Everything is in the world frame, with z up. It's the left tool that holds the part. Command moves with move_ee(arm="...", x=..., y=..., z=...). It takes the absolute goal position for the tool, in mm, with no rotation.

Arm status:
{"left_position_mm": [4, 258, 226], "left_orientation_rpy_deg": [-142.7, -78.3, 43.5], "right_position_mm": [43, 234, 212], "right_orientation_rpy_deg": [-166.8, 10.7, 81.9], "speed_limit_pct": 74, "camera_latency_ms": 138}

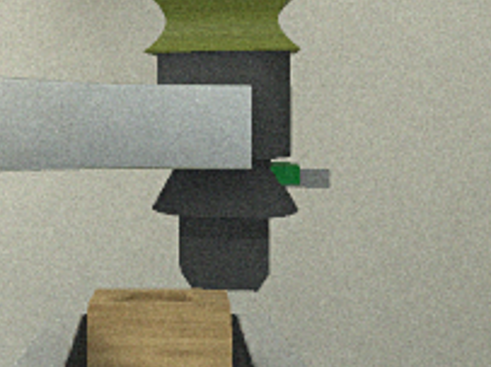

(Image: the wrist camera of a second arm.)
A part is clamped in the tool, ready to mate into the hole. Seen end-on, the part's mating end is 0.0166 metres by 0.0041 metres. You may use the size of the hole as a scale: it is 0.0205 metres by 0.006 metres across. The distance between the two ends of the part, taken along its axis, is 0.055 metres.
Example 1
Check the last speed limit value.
74%
